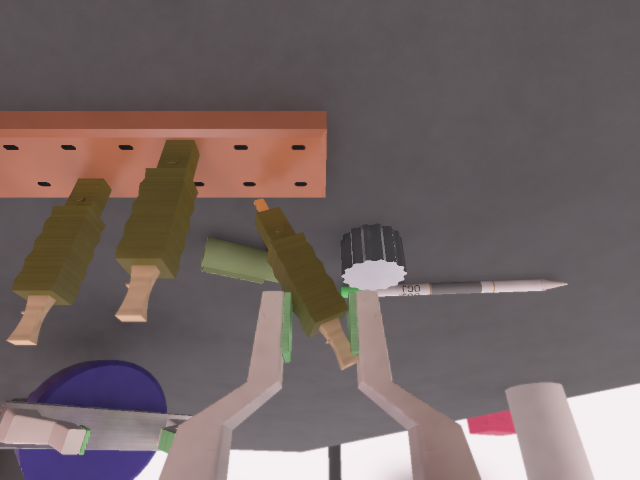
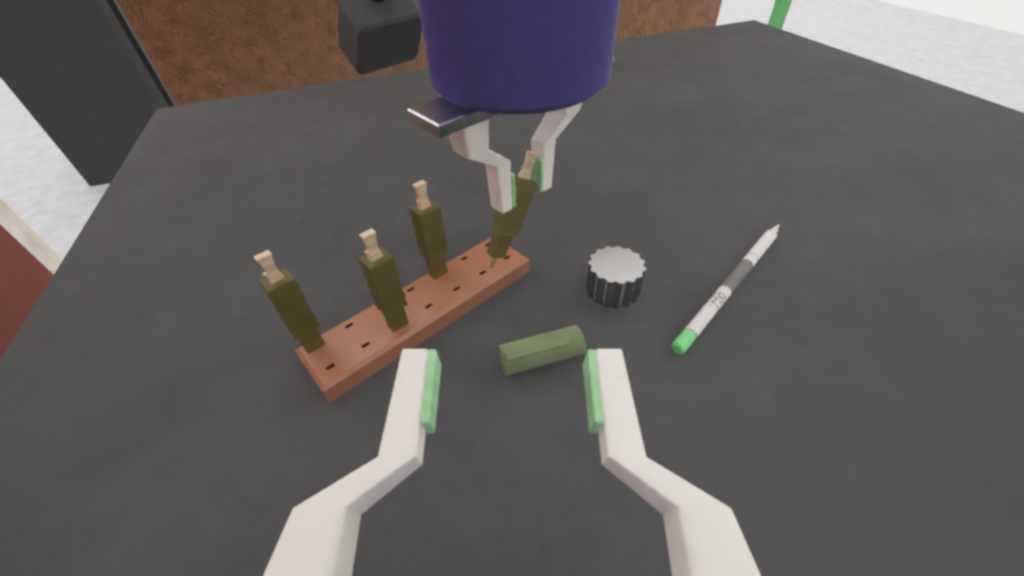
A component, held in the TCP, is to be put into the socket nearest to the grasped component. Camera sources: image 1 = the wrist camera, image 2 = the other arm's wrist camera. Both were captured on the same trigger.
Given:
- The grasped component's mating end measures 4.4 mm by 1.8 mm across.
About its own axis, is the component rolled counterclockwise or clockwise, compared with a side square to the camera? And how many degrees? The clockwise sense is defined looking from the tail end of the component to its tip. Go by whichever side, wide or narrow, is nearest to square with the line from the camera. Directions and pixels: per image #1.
Unclear from this view: somewhere between 32 degrees clockwise and 1 degree clockwise. A closer look or another angle would help.
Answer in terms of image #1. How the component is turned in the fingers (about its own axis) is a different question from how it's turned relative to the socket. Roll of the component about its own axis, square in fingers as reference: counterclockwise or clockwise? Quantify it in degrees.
Unclear from this view: somewhere between 19 degrees clockwise and 12 degrees counterclockwise. A closer look or another angle would help.
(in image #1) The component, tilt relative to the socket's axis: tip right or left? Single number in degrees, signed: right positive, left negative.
-28
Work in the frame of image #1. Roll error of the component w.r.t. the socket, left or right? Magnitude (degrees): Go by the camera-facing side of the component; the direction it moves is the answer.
Can't tell exactly from this view: probably between 8 degrees left and 24 degrees right. I'd look again from closer, or from another side.
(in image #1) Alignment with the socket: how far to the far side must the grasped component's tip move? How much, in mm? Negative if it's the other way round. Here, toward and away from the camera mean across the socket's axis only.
-3.4
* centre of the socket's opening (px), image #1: (249,184)
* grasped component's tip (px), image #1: (258,200)
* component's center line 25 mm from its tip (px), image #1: (285,248)
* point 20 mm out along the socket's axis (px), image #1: (243,225)
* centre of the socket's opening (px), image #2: (482,272)
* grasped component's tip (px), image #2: (491,267)
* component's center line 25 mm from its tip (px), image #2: (504,230)
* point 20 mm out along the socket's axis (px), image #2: (479,247)
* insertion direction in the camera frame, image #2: [0.04, 0.71, 0.70]
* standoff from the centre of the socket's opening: 4.9 mm
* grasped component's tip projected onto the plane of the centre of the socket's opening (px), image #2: (491,273)
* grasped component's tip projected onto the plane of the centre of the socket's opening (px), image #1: (259,191)
